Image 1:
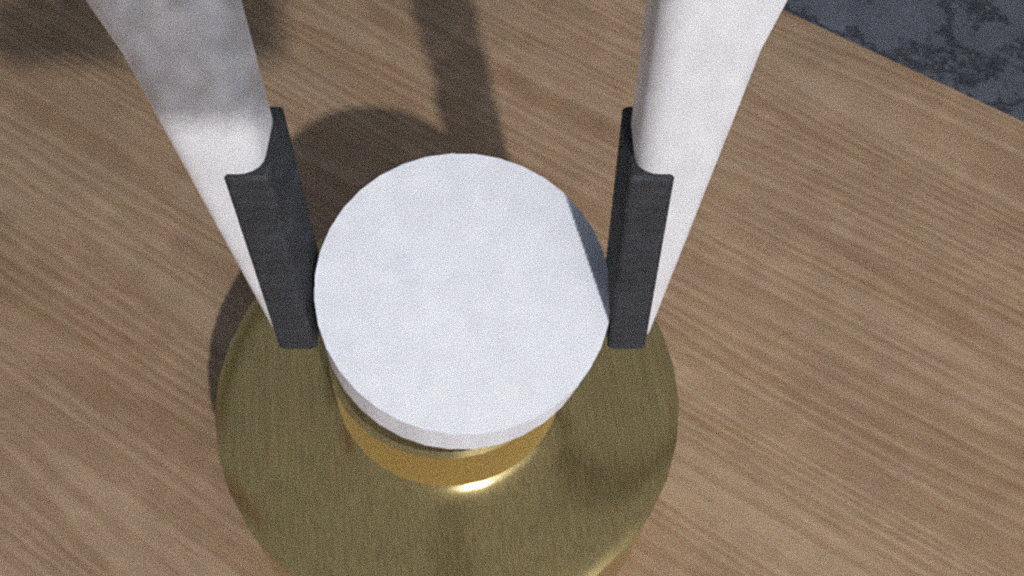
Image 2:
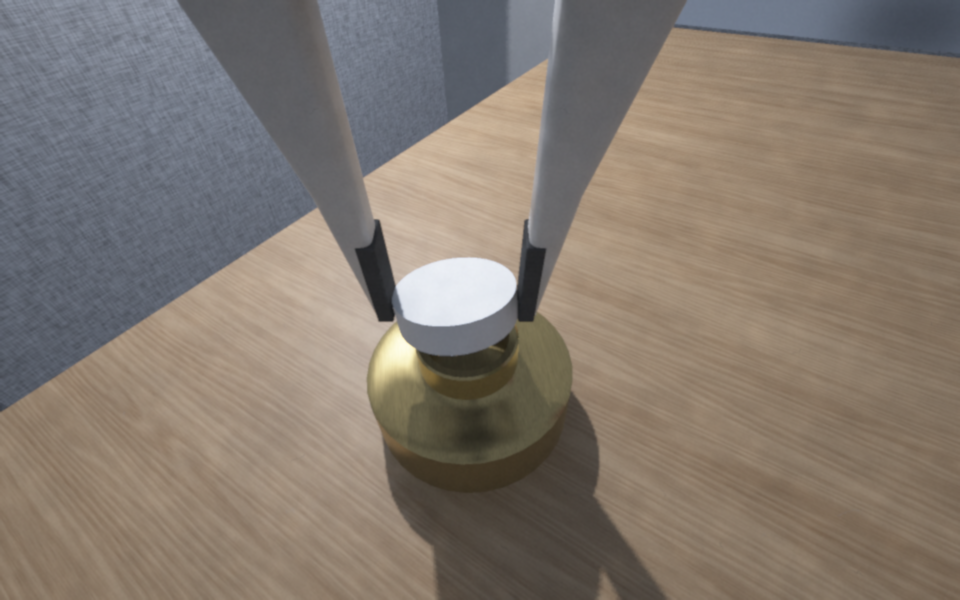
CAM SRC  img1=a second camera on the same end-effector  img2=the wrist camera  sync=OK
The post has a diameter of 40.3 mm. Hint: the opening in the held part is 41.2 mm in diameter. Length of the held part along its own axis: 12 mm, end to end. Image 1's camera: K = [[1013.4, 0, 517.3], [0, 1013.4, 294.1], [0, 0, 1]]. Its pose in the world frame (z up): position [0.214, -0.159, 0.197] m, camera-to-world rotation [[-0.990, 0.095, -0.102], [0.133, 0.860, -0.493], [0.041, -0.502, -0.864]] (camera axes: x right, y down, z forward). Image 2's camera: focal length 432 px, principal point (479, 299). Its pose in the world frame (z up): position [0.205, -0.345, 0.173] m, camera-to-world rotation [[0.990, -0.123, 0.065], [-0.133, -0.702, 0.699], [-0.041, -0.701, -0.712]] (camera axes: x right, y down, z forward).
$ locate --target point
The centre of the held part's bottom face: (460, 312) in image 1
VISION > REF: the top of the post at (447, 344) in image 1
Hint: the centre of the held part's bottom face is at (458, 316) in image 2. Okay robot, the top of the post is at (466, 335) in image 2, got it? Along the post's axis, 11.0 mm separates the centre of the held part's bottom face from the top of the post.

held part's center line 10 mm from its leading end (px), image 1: (463, 292)
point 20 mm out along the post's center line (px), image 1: (445, 283)
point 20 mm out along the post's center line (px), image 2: (462, 299)
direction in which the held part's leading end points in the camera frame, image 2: [0.10, 0.83, 0.55]
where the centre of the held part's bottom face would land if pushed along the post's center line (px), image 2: (460, 335)
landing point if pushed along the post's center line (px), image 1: (461, 344)
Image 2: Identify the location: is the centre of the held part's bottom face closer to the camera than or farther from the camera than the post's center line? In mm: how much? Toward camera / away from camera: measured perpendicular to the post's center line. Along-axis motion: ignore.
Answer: farther, 0.2 mm
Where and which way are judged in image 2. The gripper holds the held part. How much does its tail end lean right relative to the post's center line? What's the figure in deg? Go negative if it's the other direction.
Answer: -2
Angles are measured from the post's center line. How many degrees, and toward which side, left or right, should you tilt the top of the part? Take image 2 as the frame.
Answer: 2 degrees, right
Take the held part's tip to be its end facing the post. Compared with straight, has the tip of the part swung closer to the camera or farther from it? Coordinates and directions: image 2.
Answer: closer
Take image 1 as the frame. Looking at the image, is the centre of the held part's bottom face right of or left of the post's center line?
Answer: right
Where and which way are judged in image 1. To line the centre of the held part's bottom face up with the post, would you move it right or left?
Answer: left
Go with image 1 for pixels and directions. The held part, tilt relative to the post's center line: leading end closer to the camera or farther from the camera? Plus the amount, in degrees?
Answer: farther, 12°
